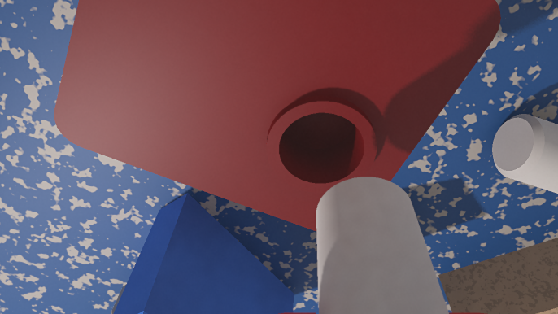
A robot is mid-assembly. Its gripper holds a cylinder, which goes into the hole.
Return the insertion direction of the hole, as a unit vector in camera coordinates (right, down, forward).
[0.02, -0.42, 0.91]
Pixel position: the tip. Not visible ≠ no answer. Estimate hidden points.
[363, 208]
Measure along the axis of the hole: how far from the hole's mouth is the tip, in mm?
15.0 mm
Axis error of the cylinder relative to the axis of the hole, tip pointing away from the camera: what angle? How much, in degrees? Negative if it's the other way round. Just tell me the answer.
0
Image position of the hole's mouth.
[321, 149]
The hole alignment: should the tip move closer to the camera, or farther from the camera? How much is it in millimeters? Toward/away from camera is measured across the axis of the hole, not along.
7.9 mm closer
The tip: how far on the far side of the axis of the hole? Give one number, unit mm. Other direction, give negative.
7.9
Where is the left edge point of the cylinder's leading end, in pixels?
[324, 212]
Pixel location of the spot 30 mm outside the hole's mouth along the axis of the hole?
[330, 238]
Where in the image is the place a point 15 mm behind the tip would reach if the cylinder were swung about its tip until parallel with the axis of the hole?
[374, 261]
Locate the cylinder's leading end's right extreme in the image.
[402, 204]
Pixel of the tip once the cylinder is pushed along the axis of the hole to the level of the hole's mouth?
[354, 169]
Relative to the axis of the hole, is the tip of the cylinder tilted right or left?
Right
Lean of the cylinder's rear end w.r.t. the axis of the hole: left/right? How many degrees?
2° left
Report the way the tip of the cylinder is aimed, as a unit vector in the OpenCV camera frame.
[0.05, -0.43, 0.90]
